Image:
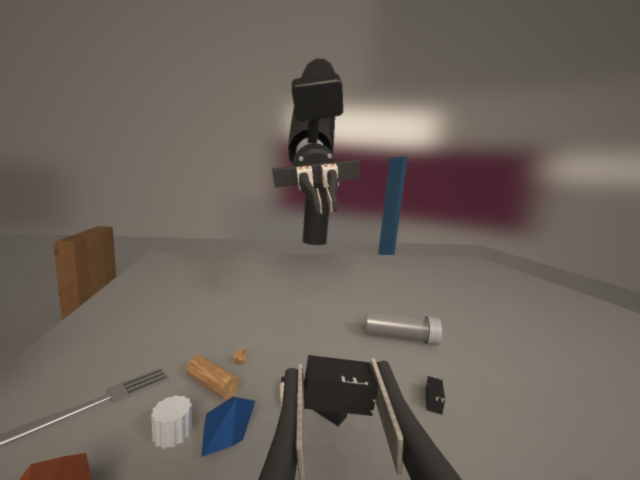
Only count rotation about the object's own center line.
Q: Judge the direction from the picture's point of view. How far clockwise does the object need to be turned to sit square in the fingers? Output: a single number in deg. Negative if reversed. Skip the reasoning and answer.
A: -12
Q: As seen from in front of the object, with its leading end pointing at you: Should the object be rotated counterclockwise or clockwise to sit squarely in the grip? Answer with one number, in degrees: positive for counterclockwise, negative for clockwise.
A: -12
